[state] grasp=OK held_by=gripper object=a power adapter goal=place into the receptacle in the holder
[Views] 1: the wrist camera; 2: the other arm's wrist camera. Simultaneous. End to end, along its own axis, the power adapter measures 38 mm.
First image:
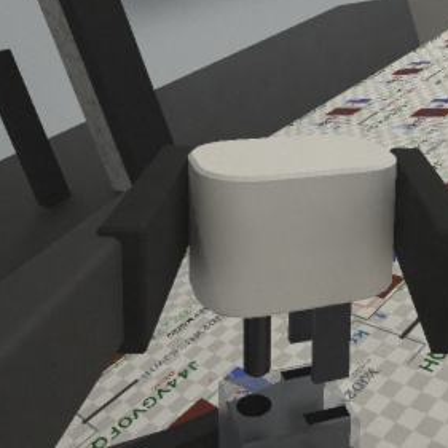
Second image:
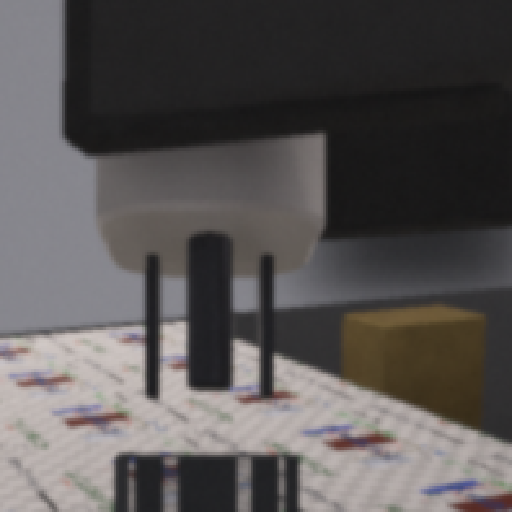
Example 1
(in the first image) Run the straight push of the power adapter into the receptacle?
Yes. It's lined up and straight, so guide it straight in.
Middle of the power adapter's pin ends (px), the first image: (289, 364)
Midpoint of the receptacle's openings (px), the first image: (286, 398)
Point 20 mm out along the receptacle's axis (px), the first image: (287, 290)
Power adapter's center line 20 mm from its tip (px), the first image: (291, 255)
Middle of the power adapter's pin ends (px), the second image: (209, 395)
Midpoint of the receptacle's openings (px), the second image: (207, 455)
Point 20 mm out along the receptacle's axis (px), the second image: (208, 269)
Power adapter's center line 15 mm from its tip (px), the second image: (209, 257)
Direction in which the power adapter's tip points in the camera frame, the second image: [0.00, 1.00, -0.10]
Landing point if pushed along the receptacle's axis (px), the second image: (209, 455)
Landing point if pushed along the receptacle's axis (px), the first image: (289, 398)
